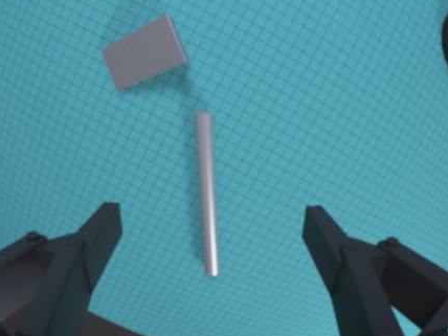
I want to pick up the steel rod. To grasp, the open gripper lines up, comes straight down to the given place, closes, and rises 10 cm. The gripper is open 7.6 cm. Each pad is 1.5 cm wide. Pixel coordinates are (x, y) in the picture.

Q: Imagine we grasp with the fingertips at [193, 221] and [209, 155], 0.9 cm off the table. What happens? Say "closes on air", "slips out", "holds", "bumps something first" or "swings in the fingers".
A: bumps something first
